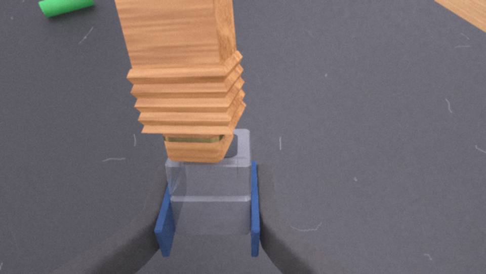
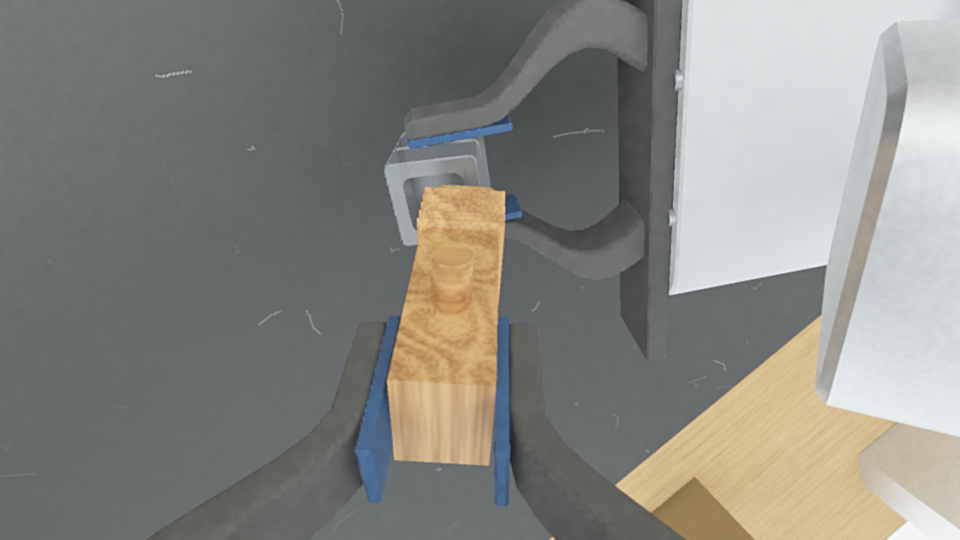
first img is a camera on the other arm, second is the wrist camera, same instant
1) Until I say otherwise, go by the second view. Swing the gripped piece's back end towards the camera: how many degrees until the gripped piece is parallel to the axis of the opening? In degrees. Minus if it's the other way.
4
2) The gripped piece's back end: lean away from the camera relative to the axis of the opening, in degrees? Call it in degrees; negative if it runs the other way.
4
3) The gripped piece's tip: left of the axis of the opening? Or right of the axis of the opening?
right
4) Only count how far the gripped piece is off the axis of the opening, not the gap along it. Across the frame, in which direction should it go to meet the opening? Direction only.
left
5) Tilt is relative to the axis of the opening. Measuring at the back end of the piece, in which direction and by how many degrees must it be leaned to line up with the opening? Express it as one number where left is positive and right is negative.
+2°
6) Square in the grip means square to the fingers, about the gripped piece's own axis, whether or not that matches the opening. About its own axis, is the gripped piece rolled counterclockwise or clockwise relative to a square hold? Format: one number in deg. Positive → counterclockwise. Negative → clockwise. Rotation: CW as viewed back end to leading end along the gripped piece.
-4
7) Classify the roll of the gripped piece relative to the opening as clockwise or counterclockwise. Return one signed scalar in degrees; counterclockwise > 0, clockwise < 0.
-11
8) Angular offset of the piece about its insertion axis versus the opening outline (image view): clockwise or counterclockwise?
clockwise
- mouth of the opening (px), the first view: (212, 144)
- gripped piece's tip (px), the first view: (202, 147)
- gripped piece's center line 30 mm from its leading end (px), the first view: (181, 14)
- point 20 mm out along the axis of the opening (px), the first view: (207, 70)
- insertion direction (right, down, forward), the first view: [0.00, 0.89, 0.45]
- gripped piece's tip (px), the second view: (465, 211)
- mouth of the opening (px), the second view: (437, 203)
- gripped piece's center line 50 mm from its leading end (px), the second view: (446, 381)
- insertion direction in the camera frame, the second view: [0.06, -0.54, 0.84]
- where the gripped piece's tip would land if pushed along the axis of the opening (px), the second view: (466, 206)
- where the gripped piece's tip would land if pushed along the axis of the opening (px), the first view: (203, 157)
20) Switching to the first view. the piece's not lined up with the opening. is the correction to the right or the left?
to the right
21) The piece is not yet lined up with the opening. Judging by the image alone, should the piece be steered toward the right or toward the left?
Toward the right
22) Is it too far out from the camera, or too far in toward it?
Too far in toward the camera, 6.4 mm.
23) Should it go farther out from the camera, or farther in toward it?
Farther out from the camera, 6.4 mm.
